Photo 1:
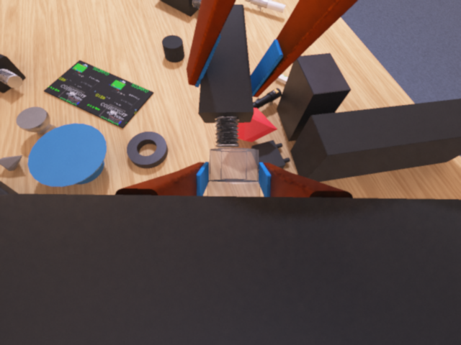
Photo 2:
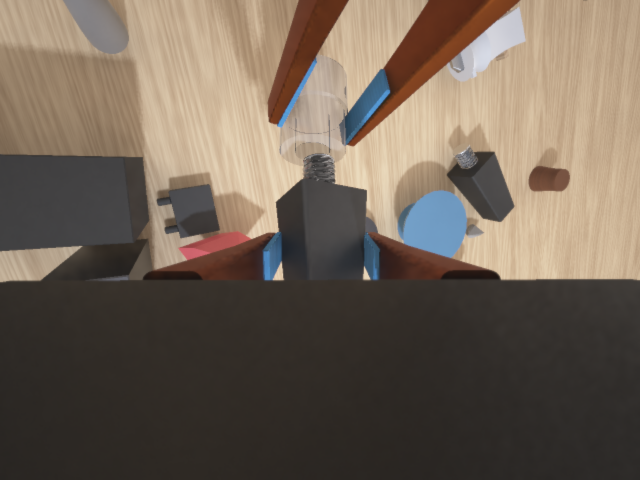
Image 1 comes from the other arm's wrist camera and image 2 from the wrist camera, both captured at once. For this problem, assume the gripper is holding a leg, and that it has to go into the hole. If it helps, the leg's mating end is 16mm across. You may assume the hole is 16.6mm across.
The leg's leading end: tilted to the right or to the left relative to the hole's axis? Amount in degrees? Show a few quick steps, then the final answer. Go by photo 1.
Leading end at (227, 146)
50 mm back along its center line: (226, 70)
If it were straight, that would be at (228, 70)
The difference has a component of 1.9 px to the left
At about 1.53 px/mm, that's 1.9 / 1.53 = 1.2 mm
Its tail end leans asin(1.2 / 50) = 1° that way, so its leading end points to the right
Answer: right, 1°

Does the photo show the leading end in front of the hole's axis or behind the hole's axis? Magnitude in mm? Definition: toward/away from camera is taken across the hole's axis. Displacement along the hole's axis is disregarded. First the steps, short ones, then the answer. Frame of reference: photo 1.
Photo 1: leading end at (227, 146), hole at (234, 150)
Photo 2: leading end at (318, 160), hole at (312, 152)
Let g be the gap along the axis, d the offset away from photo 1's camera, and s the offset to the right in photo 1
s ≈ -4.4 mm
In photo 1 it looks 2.1 mm out along the axis: 1.0 g - 0.08 d = 2.1
In photo 2 it looks 3.9 mm out along the axis: 0.88 g + 0.43 d - 0.21 s = 3.9
Solving: g = 2.3 mm, d = 2.3 mm
Answer: behind, 2.3 mm
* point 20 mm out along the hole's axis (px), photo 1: (234, 119)
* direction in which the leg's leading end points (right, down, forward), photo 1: [0.01, 1.00, 0.01]
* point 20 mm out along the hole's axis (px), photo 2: (312, 191)
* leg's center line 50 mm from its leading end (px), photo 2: (321, 262)
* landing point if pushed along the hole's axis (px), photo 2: (318, 156)
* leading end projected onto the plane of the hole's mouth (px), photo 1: (227, 150)
